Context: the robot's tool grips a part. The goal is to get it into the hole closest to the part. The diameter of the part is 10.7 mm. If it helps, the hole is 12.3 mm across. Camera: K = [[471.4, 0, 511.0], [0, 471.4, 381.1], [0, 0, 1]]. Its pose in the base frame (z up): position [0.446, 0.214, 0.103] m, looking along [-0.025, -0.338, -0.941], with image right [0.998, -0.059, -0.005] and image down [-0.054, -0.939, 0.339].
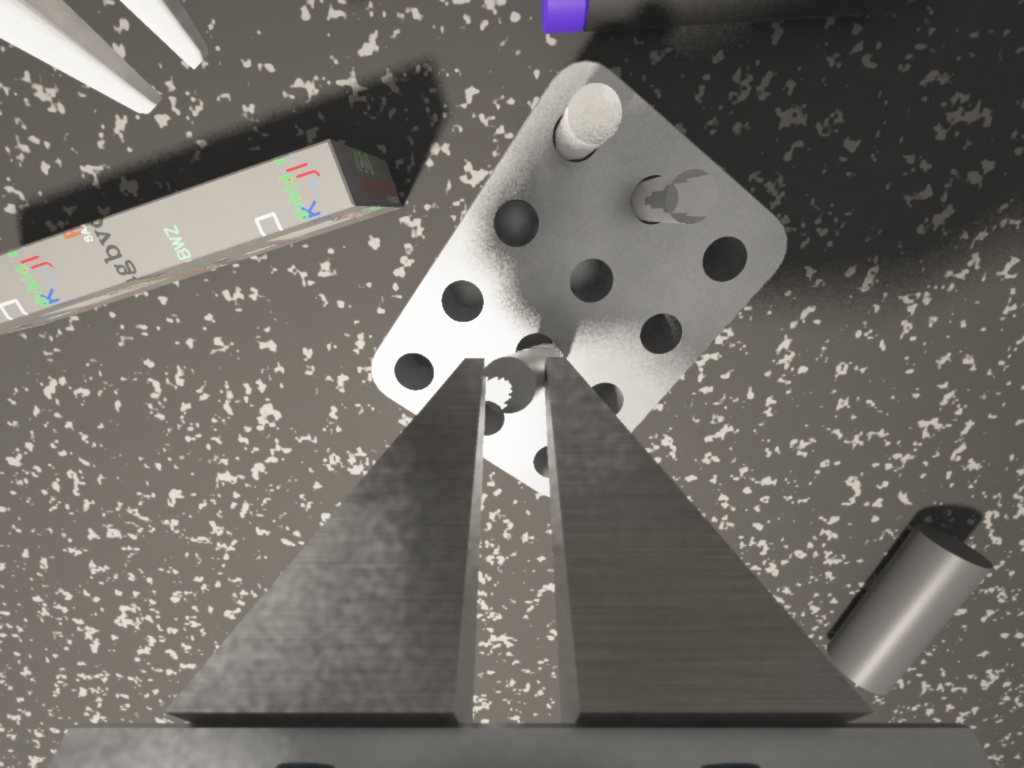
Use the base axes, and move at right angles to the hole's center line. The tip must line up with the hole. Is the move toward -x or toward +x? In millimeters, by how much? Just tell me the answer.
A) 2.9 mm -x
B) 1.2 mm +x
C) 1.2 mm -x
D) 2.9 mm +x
A
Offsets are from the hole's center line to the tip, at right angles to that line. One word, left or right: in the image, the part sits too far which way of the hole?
right
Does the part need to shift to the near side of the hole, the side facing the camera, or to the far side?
near
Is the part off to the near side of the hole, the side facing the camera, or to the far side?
far
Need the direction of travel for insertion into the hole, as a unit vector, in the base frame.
[0.00, 0.00, -1.00]
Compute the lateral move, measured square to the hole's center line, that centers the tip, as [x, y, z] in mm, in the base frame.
[-2.9, 1.7, 0.0]
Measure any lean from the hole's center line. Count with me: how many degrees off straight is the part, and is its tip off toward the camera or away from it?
14 degrees, away from the camera.
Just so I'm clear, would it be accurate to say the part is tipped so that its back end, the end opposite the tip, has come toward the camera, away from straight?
Yes
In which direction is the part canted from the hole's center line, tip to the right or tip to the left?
right
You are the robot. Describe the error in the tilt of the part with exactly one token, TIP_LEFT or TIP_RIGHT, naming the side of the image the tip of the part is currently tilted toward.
TIP_RIGHT
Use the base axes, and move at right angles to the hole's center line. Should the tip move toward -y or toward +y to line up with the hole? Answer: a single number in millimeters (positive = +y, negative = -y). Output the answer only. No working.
1.7
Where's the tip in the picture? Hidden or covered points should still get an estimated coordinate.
[546, 361]
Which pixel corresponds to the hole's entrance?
[535, 353]
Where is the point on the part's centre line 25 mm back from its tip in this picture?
[532, 370]
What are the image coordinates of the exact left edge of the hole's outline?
[515, 357]
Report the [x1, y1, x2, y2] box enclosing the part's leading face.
[530, 345, 563, 378]
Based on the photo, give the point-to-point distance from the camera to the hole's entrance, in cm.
14.0 cm
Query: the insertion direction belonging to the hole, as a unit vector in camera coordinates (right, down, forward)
[0.01, -0.34, 0.94]
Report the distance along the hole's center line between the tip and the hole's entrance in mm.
3.4 mm
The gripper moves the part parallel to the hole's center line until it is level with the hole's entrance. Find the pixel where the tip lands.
[545, 358]
